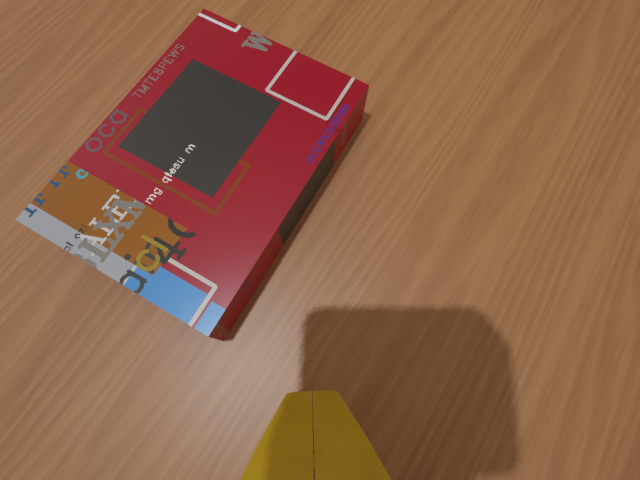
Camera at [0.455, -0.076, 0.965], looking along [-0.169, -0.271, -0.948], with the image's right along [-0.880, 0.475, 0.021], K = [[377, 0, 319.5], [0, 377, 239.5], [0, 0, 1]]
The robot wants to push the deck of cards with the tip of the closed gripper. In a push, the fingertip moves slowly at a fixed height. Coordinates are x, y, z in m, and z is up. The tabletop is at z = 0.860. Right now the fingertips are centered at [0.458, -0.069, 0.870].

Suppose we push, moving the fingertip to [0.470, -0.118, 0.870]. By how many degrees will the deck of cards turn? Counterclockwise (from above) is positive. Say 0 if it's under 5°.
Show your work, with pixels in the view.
The push goes from [312, 400] to [184, 246].
In the view, it goes mostly up.
The center of mass is at [213, 162].
The push's line passes left of the center of mass.
Pushing up, left of the center of mass, turns it clockwise.
Answer: -23
